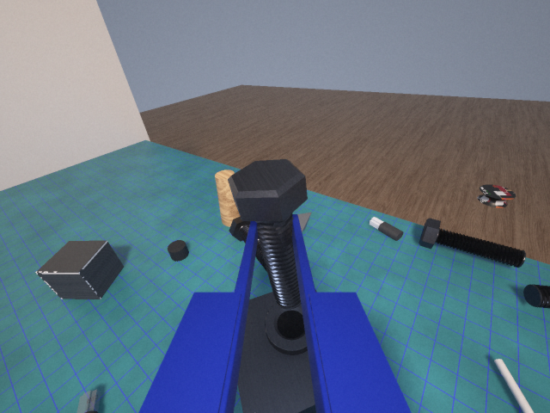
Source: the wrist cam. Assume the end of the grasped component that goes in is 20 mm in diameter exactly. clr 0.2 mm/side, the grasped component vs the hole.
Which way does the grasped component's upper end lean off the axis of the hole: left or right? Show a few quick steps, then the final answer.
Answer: Tip at (289, 296)
50 mm back along its center line: (278, 241)
If it were straight, that would be at (285, 240)
The difference has a component of 7.6 px left
At about 1.86 px/mm, that's 7.6 / 1.86 = 4.1 mm
Its upper end leans asin(4.1 / 50) = 5° that way, so its tip points right
Final answer: Left

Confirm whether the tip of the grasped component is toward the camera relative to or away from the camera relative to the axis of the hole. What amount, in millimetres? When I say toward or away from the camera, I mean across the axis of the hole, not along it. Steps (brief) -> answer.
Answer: Tip at (289, 296), hole at (291, 322)
Gap along the axis ≈ 22.2 mm
Pushed straight in, it lands at (290, 314)
Its miss has a component of 7.1 px away from the camera
Scale that way ≈ 1.37 px/mm
Offset = 7.1 / 1.37 = 5.2 mm
Final answer: 5.2 mm away
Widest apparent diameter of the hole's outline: 29 px
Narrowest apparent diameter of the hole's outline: 28 px
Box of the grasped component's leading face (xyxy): [275, 284, 303, 309]
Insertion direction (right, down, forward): [0.07, 0.81, 0.58]
